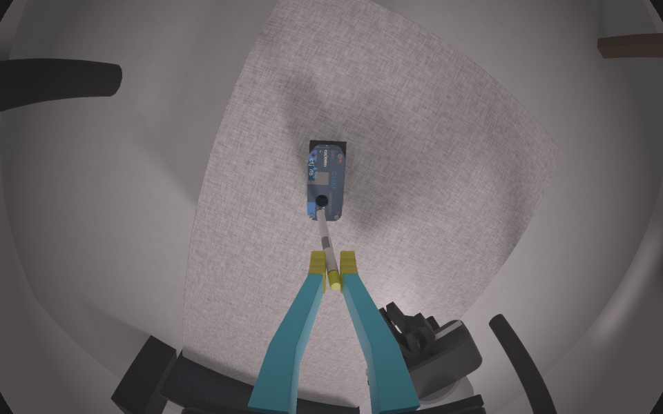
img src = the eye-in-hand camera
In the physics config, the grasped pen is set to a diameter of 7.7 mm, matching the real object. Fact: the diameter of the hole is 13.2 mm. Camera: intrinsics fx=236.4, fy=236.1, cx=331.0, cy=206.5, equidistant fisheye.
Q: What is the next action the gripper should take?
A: Tilt the grasped pen's back end 8.0° to the left and 2.9° toward the viewer, pivoting on its leading end. Shift the grasped pen 7.2 mm toward the viewer. Then slide it straight in.

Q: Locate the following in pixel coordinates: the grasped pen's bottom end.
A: (319, 208)

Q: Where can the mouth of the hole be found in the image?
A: (321, 201)

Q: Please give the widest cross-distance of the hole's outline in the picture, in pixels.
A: 13 px

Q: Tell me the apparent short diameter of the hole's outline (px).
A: 12 px

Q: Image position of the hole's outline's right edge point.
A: (328, 201)

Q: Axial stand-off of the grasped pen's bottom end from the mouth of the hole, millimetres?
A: Can't tell exactly from this far: probably 0 to 22 mm. A closer look would settle it.

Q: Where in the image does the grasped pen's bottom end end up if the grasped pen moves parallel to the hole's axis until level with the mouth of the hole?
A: (319, 207)
